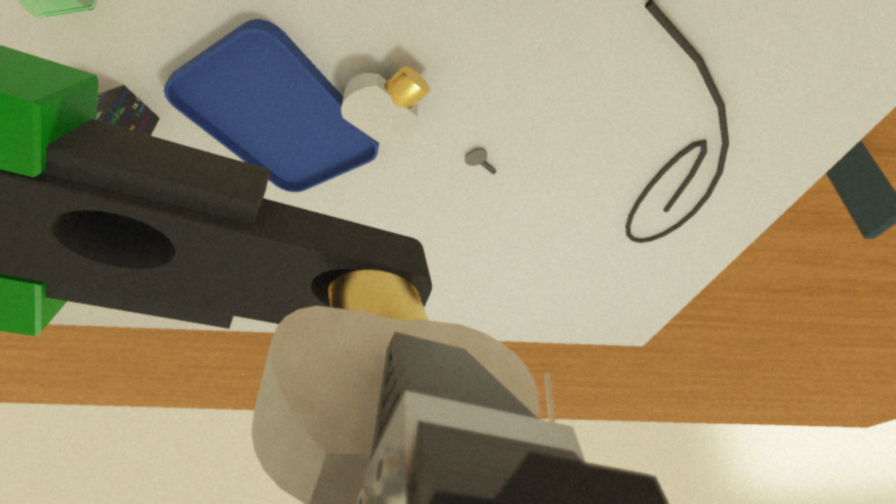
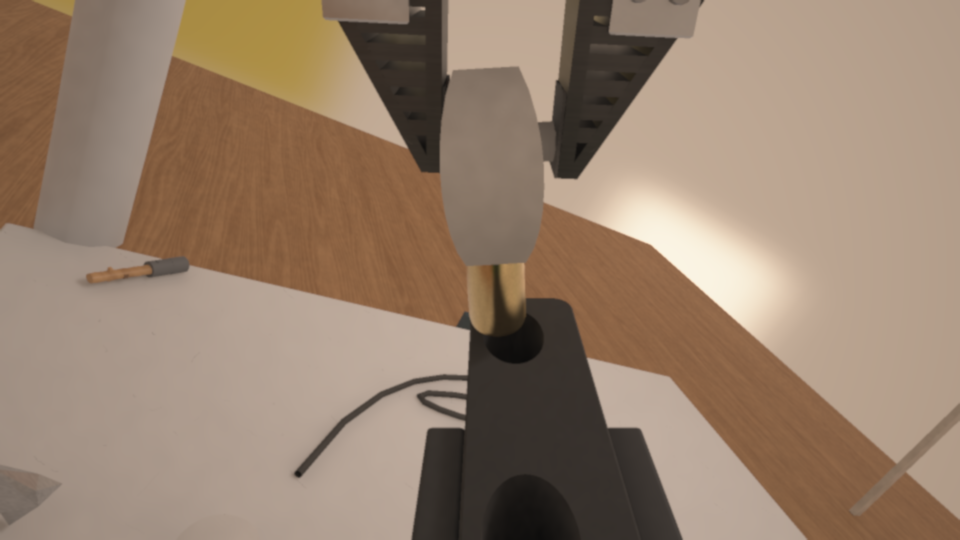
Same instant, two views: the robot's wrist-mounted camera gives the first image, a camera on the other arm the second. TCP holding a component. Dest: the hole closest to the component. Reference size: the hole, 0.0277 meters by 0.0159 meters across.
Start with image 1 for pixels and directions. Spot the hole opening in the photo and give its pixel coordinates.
(357, 292)

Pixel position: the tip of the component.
(374, 291)

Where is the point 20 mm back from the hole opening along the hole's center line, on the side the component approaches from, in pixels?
(358, 337)

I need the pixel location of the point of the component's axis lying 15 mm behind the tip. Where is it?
(382, 323)

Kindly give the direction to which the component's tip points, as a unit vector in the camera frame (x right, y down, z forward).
[-0.27, -0.48, 0.83]

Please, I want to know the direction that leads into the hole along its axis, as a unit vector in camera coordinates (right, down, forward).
[-0.17, -0.51, 0.84]

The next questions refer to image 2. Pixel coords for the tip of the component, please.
(497, 315)

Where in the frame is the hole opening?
(513, 334)

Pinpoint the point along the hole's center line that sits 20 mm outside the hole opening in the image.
(514, 264)

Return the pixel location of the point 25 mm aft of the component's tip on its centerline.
(492, 224)

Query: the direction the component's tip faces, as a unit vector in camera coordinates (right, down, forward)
[0.06, 0.95, 0.32]

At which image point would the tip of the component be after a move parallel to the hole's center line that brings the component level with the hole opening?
(497, 327)

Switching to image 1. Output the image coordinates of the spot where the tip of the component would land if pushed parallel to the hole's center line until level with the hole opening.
(374, 284)

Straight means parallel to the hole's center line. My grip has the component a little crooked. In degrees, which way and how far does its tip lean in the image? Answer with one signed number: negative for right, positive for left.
6°

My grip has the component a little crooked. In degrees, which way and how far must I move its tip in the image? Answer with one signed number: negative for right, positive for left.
-6°

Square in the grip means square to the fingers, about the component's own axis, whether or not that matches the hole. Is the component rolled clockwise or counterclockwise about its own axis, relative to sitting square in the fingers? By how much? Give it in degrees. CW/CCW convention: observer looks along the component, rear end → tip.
1° counterclockwise

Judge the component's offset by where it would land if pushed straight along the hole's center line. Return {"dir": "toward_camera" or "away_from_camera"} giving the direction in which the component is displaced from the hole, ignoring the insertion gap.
{"dir": "toward_camera"}

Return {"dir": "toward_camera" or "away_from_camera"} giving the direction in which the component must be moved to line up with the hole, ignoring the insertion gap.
{"dir": "away_from_camera"}

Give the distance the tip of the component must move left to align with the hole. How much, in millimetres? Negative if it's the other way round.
5

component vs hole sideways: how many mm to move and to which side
5 mm, left

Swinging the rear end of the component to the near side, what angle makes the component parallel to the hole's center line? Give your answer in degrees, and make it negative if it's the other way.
-1

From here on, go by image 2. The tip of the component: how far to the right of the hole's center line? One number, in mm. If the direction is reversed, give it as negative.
-4

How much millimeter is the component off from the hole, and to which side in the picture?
4 mm to the left
